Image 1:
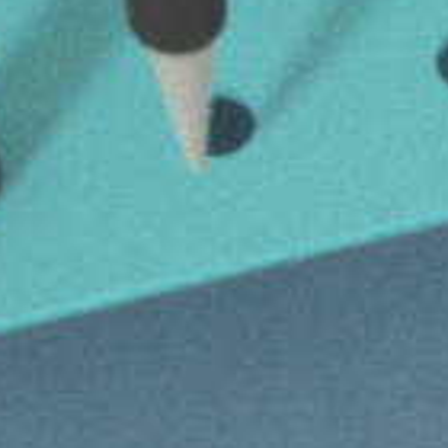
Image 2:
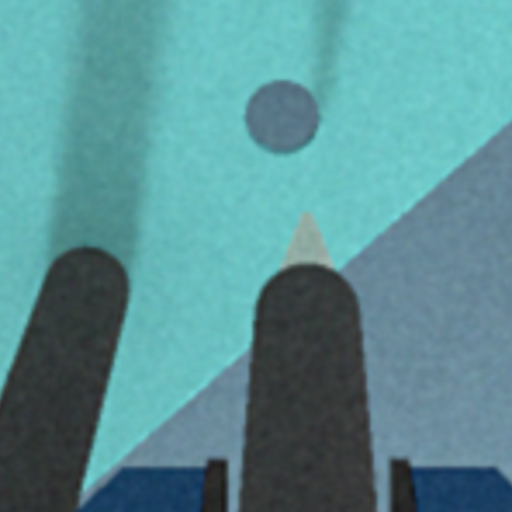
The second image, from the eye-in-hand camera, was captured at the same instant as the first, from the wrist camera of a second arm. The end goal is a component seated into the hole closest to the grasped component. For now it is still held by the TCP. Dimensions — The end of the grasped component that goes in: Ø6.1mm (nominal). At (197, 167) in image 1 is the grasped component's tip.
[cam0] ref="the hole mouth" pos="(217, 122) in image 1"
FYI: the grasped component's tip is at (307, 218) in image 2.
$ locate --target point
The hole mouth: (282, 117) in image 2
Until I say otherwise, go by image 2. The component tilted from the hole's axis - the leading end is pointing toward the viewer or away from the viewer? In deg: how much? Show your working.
Leading end at (307, 218)
50 mm back along its center line: (307, 453)
If it were straight, that would be at (306, 494)
The difference has a component of 40.5 px toward the viewer
At about 16.76 px/mm, that's 40.5 / 16.76 = 2.4 mm
Its tail end leans asin(2.4 / 50) = 3° that way, so its leading end points away from the viewer
Answer: away, 3 deg
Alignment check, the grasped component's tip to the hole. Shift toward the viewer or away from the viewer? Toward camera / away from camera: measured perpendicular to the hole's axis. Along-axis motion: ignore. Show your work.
Image 2: leading end at (307, 218), hole at (282, 117)
Image 1: leading end at (197, 167), hole at (217, 122)
Let g be the gap along the axis, d the offset away from image 2's camera, and s the offset to the right in image 2
s ≈ 2.4 mm
In image 2 it looks 8.2 mm out along the axis: 0.27 g + 0.96 d - 0.02 s = 8.2
In image 1 it looks -3.5 mm out along the axis: 0.45 g - 0.71 d - 0.55 s = -3.5
Solving: g = 6.0 mm, d = 6.9 mm
Answer: toward
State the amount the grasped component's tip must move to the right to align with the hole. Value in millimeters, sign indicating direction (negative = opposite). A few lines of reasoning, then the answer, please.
Leading end at (307, 218), hole at (282, 117)
Gap along the axis ≈ 6.0 mm
Pushed straight in, it lands at (307, 196)
Its miss has a component of 27.0 px to the right
Scale that way ≈ 11.22 px/mm
Offset = 27.0 / 11.22 = 2.4 mm
Answer: -2.4
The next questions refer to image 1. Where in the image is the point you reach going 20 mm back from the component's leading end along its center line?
(181, 47)
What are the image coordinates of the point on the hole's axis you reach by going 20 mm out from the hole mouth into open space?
(198, 11)
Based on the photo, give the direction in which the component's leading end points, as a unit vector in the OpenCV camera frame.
[0.00, 0.39, 0.92]
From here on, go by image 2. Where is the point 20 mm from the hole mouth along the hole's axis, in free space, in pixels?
(278, 188)
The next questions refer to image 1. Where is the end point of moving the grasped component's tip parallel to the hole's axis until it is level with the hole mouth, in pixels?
(202, 198)
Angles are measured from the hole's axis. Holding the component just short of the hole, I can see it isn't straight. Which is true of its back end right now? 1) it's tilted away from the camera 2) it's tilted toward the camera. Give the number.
1
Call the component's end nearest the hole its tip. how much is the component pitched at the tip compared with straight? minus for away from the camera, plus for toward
+2°
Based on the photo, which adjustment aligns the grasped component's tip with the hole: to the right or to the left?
right
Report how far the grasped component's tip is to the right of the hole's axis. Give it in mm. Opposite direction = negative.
-2.4
